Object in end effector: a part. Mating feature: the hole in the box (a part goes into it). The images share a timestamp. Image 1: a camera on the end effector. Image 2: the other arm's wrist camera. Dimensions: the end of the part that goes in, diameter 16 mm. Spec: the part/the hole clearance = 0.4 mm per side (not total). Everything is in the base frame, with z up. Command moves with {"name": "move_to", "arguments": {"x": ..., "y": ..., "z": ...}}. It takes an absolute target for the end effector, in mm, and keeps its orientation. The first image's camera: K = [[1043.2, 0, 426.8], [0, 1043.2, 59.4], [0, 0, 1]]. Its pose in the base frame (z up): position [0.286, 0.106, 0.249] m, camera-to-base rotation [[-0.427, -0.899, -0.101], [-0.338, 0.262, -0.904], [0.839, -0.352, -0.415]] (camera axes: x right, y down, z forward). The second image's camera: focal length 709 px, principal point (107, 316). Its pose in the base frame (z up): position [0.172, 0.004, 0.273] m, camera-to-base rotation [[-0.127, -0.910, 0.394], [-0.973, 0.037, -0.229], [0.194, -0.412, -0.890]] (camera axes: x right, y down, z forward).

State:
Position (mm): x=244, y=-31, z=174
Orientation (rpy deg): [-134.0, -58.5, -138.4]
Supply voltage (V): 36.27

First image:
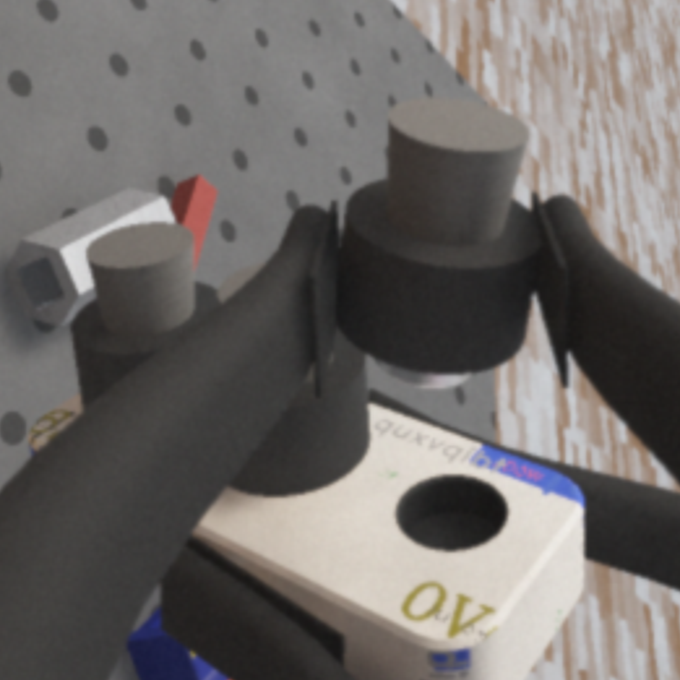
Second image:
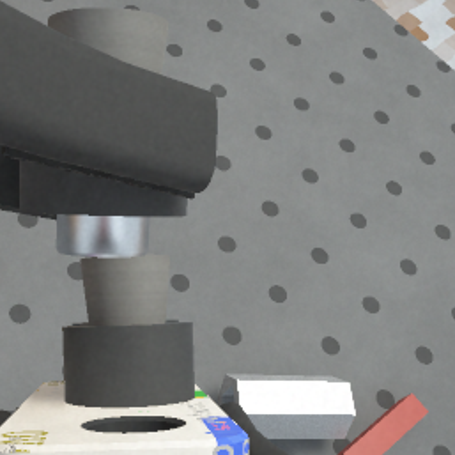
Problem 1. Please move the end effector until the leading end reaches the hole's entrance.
{"name": "move_to", "arguments": {"x": 216, "y": -35, "z": 163}}
